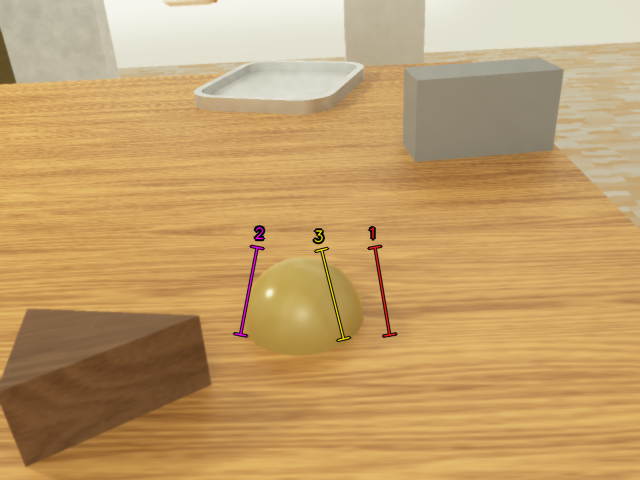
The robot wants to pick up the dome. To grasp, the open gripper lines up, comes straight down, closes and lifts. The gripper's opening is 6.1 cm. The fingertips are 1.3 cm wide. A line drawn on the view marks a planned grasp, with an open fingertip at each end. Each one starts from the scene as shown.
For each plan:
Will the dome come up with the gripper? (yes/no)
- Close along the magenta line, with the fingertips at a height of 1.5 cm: no
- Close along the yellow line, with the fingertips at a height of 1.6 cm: no
